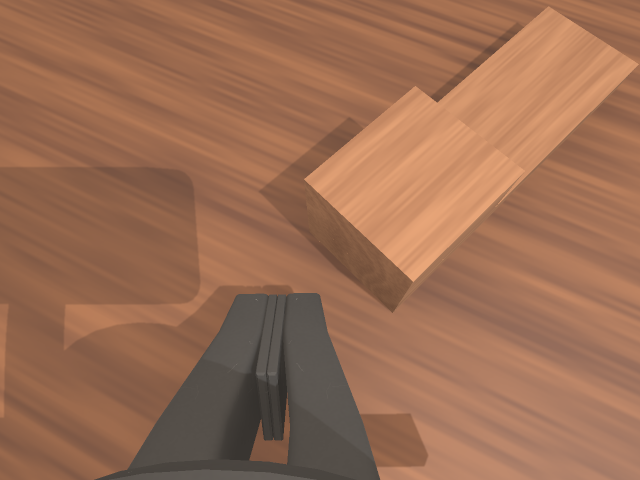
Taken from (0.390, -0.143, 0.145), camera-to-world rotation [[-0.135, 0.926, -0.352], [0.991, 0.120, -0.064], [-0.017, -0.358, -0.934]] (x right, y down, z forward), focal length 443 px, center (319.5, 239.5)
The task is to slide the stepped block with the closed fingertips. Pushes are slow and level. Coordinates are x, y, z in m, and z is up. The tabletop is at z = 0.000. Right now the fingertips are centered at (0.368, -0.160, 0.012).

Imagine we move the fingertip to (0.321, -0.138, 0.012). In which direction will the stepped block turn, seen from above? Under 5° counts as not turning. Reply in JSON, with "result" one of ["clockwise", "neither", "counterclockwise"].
{"result": "clockwise"}

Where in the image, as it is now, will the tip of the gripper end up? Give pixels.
(368, 191)

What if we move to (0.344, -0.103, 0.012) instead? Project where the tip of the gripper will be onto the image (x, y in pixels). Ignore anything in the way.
(474, 273)

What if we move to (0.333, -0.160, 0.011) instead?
(298, 219)

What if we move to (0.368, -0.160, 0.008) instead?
(281, 328)
